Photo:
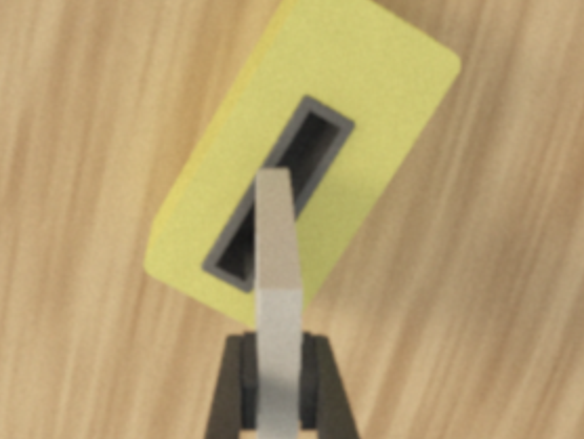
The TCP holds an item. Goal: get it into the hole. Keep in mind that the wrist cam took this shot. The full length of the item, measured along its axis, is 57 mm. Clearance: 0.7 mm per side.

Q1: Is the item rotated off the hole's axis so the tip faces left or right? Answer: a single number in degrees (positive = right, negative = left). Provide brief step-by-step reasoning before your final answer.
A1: Tip at (271, 255)
50 mm back along its center line: (277, 378)
If it were straight, that would be at (284, 372)
The difference has a component of 8.1 px left
At about 6.39 px/mm, that's 8.1 / 6.39 = 1.3 mm
Its rear end leans asin(1.3 / 50) = 1° that way, so its tip points right
=> 1

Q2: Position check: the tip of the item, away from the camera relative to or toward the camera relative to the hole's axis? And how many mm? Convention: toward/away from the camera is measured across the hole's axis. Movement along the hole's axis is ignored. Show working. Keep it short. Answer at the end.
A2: Tip at (271, 255), hole at (276, 198)
Gap along the axis ≈ 3.0 mm
Pushed straight in, it lands at (270, 250)
Its miss has a component of 50.1 px away from the camera
Scale that way ≈ 4.56 px/mm
Offset = 50.1 / 4.56 = 11.0 mm
=> Away, 11.0 mm

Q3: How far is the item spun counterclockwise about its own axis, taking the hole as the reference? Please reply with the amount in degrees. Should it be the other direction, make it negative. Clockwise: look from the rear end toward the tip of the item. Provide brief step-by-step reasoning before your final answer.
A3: Across its tip, its midline runs from (255, 255) to (286, 255)
Matched to the hole, that would run from (258, 248) to (284, 262)
So it's rolled about 30° counterclockwise
=> 30
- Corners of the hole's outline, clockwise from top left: (309, 109), (341, 128), (245, 282), (214, 266)
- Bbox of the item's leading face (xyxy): [255, 168, 288, 335]
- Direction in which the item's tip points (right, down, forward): [-0.01, -0.33, 0.94]
